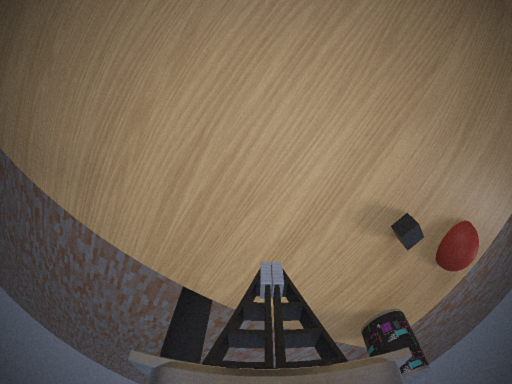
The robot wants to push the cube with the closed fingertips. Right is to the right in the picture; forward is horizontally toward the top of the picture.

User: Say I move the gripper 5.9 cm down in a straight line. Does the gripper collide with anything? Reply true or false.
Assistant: false
